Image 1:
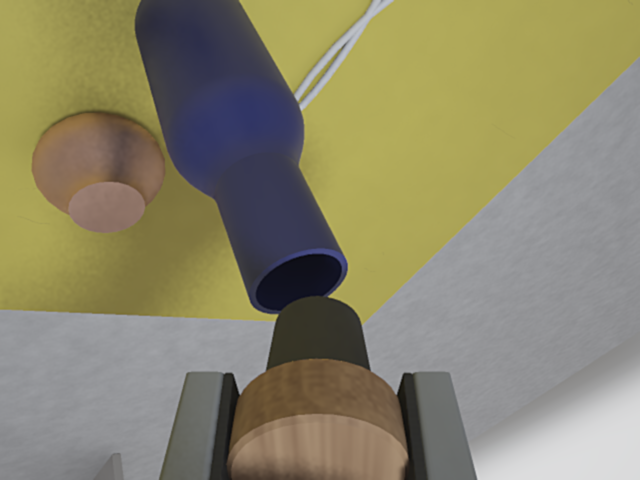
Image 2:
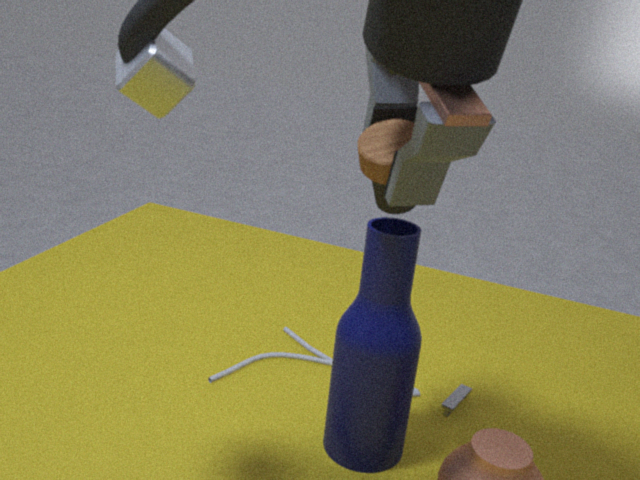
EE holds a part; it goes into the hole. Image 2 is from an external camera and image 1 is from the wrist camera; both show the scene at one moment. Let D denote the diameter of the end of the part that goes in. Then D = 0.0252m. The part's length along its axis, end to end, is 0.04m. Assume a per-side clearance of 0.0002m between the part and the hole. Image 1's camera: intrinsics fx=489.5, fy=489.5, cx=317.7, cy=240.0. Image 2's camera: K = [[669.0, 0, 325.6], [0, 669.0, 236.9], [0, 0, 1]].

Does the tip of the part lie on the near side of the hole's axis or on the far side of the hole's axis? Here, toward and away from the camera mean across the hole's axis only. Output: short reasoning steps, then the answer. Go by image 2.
Image 2: tip at (396, 199), hole at (394, 226)
Image 1: tip at (318, 329), hole at (299, 283)
Let g be the gap along the axis, d the offset away from image 2's camera, and s the offset to the right in image 2
s ≈ -0.8 mm
In image 2 it looks 14.6 mm out along the axis: 0.94 g + 0.35 d = 14.6
In image 1 it looks -0.3 mm across the axis (right is positive): 0.82 d - 0.57 s = -0.3
Solving: g = 15.9 mm, d = -0.9 mm
Answer: Near side

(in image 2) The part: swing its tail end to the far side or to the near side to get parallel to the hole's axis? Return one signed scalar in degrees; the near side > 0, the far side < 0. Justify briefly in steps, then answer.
If it were straight, the part would be seen about 72° from end-on
It's seen about 47° from end-on
Its tail end leans 72 - 47 = 25° to the near side, so its tip points to the far side
Answer: -25
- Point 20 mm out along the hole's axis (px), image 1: (325, 344)
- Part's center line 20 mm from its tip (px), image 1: (318, 392)
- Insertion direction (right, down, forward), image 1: [-0.35, -0.73, 0.58]
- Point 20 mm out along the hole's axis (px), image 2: (399, 191)
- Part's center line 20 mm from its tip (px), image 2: (395, 171)
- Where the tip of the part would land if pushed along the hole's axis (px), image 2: (392, 227)
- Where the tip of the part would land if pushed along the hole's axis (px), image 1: (298, 282)
